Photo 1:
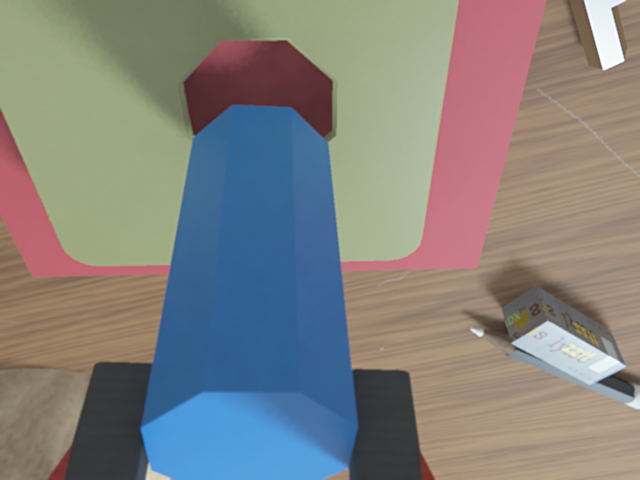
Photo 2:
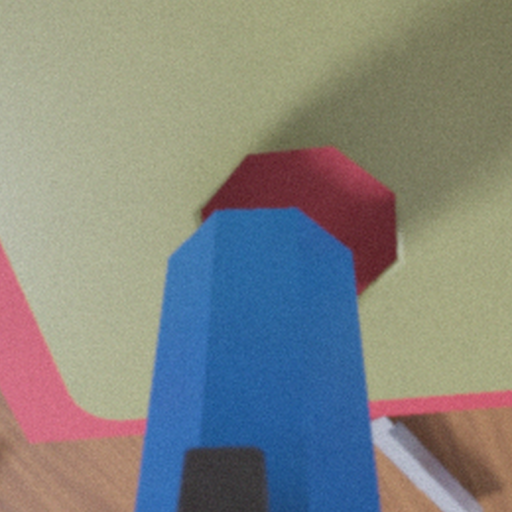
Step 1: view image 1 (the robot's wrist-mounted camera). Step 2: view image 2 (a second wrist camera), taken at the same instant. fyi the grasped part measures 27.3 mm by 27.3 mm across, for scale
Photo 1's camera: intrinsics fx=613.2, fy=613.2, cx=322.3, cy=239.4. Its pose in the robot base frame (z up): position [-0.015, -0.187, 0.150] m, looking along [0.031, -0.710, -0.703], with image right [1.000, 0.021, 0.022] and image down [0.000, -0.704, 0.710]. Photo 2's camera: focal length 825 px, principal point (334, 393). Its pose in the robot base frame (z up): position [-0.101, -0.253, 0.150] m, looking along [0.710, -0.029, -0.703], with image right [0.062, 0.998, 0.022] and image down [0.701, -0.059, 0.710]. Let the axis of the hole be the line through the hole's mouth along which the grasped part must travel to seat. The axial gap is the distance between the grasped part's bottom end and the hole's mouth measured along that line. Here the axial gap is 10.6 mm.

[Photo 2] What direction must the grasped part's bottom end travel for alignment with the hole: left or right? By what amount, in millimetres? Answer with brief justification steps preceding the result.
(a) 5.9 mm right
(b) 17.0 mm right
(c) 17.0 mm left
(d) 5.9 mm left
Tip at (262, 284), hole at (301, 239)
Gap along the axis ≈ 10.6 mm
Pushed straight in, it lands at (265, 244)
Its miss has a component of 36.2 px left
Scale that way ≈ 6.16 px/mm
Offset = 36.2 / 6.16 = 5.9 mm
So: a

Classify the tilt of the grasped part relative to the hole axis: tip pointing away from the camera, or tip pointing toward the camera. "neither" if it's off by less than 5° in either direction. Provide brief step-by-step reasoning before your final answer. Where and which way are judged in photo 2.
Tip at (262, 284)
30 mm back along its center line: (261, 432)
If it were straight, that would be at (253, 428)
The difference has a component of 4.0 px away from the camera
At about 5.21 px/mm, that's 4.0 / 5.21 = 0.8 mm
Its back end leans asin(0.8 / 30) = 2° that way, so its tip points toward the camera
So: neither

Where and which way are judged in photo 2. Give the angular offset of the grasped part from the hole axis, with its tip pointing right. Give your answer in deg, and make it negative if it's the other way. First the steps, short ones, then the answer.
Tip at (262, 284)
30 mm back along its center line: (261, 432)
If it were straight, that would be at (253, 428)
The difference has a component of 8.4 px right
At about 7.79 px/mm, that's 8.4 / 7.79 = 1.1 mm
Its back end leans asin(1.1 / 30) = 2° that way, so its tip points left
So: -2

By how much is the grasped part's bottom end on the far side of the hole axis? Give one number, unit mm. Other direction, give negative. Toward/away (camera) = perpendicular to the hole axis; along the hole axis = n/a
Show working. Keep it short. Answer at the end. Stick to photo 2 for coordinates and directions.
Photo 2: tip at (262, 284), hole at (301, 239)
Photo 1: tip at (261, 163), hole at (259, 110)
Let g be the gap along the axis, d the offset away from photo 2's camera, and s the offset to the right in photo 2
s ≈ -5.9 mm
In photo 2 it looks 6.9 mm out along the axis: 0.57 g + 0.82 d + 0.03 s = 6.9
In photo 1 it looks 1.2 mm across the axis (right is positive): 1.0 d + 0.01 s = 1.2
Solving: g = 10.6 mm, d = 1.3 mm
So: 1.3
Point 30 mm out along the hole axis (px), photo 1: (251, 204)
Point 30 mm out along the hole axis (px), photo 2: (300, 366)
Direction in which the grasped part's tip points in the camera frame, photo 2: [-0.06, -0.73, 0.68]
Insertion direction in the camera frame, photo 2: [-0.02, -0.71, 0.70]
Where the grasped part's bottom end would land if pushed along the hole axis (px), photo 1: (263, 133)
